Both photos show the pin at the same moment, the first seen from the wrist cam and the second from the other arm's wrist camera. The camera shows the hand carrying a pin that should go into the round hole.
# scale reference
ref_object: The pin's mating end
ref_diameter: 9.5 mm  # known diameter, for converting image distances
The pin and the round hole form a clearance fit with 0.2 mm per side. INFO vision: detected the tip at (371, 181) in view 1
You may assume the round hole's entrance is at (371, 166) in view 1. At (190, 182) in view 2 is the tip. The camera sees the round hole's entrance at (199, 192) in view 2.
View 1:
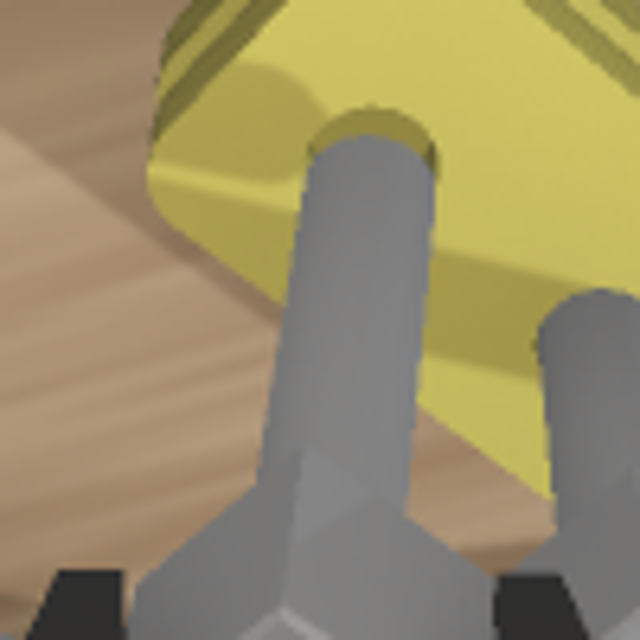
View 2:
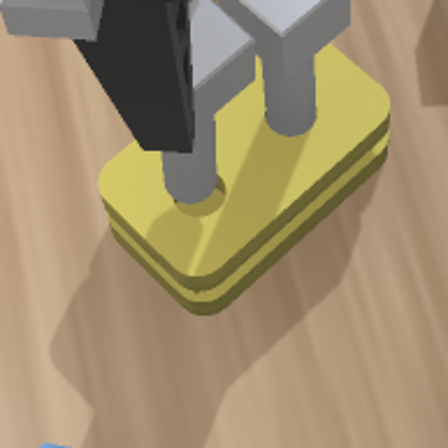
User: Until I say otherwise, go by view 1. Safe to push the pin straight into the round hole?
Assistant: Not yet. Tilt the pin's tail end 4 degrees right and 4 degrees closer to the camera, pivoting on its tip. Shift the pin 1 mm farther from the camera. Then guide it straight in.
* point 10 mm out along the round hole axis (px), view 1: (372, 238)
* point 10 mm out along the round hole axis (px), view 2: (194, 167)
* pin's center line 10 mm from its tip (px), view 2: (189, 160)
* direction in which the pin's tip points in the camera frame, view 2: [-0.04, 0.46, 0.89]
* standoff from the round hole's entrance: 4 mm
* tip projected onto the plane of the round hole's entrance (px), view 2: (192, 192)
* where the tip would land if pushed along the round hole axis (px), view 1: (371, 151)
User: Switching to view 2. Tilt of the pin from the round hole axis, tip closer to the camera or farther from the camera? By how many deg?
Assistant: 5 degrees farther
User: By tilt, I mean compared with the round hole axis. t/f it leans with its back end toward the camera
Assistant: true
